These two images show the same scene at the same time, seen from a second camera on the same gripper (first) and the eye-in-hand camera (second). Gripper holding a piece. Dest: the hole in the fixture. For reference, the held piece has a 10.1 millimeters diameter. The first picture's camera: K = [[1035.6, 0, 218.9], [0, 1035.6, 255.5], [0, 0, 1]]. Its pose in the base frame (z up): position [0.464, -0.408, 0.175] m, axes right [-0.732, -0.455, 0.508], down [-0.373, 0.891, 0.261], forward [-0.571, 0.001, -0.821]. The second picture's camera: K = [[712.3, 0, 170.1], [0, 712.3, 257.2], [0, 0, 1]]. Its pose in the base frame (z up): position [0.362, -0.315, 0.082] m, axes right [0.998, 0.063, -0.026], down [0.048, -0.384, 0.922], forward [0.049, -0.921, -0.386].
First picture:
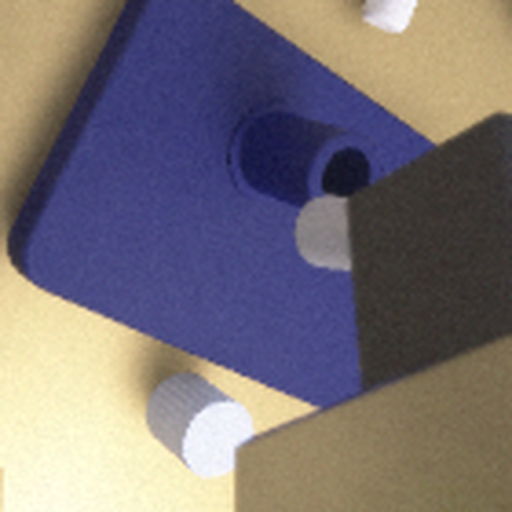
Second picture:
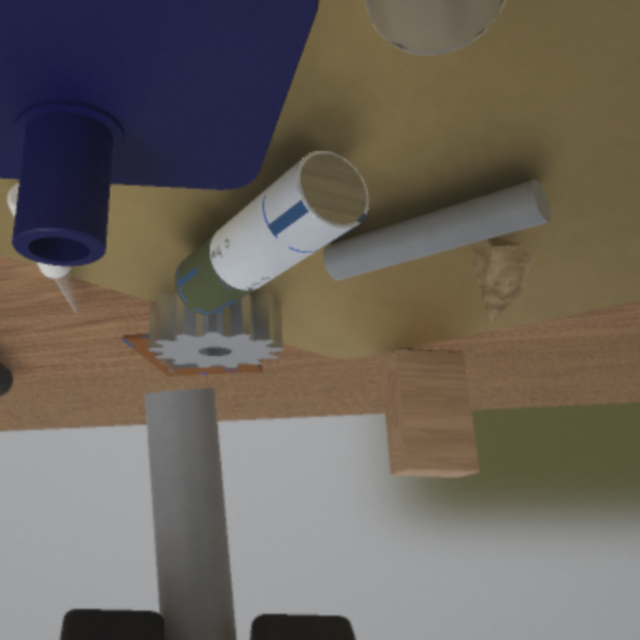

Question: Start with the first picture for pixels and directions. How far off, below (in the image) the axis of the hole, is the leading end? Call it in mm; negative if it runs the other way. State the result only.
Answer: 9

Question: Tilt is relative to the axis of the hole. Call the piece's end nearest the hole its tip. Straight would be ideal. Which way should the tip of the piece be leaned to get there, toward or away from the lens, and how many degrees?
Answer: Toward the lens, 5°

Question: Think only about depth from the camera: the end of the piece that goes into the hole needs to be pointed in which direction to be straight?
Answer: Toward the camera

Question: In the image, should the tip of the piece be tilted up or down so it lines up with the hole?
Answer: up

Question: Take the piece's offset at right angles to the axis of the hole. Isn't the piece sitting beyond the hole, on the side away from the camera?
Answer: No

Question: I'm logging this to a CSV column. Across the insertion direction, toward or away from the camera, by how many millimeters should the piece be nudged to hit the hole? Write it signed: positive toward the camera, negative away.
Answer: -22

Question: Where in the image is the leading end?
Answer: (324, 231)

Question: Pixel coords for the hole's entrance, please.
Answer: (346, 177)

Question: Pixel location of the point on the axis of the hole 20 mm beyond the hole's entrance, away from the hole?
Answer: (422, 201)

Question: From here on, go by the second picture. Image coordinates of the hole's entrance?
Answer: (59, 249)

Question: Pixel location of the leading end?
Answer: (179, 391)

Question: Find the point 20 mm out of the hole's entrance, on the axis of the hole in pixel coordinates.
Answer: (48, 362)

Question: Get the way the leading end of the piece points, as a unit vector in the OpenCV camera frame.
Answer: [-0.08, -0.97, 0.22]

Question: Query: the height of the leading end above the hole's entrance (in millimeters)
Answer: 27 mm

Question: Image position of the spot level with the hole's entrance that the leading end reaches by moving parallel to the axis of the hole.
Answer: (183, 224)

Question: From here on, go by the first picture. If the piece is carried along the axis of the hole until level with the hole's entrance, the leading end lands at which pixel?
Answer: (229, 192)
